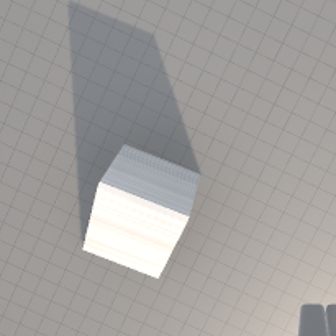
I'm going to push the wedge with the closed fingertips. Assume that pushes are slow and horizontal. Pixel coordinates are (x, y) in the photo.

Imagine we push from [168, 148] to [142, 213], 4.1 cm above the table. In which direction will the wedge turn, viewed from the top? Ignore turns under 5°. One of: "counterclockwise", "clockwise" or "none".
none
